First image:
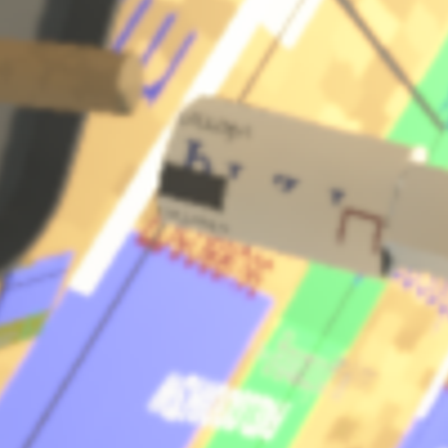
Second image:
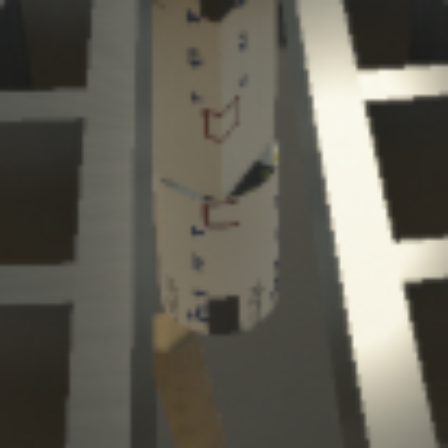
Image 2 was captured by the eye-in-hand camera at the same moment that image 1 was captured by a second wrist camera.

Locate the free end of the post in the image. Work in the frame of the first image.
[131, 84]
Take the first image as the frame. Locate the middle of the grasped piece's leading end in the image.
[184, 157]
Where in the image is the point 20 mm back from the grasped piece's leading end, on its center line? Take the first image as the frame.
[383, 209]
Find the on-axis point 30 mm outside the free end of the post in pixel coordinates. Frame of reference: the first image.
[440, 119]
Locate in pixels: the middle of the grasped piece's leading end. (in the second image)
[218, 292]
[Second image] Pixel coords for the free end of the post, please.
[168, 331]
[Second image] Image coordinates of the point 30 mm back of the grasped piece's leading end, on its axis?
[213, 98]
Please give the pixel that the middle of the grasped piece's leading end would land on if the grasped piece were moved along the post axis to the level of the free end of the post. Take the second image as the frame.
[225, 321]
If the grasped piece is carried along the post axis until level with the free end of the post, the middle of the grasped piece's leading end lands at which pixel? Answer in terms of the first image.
[131, 151]
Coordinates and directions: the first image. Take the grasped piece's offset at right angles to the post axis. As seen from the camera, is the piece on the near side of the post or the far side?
far
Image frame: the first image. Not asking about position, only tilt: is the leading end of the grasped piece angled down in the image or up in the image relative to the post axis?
up
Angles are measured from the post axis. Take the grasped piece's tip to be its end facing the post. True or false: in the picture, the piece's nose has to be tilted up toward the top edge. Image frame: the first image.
False
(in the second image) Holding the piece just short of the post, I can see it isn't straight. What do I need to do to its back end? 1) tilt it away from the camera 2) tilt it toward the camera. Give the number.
1
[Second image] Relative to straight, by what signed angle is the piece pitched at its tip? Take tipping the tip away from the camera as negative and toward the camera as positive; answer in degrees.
-3°
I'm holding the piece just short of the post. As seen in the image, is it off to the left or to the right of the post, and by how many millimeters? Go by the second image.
To the right, 6.7 mm
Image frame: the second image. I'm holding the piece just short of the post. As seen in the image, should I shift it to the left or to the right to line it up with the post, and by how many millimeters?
To the left, 6.7 mm
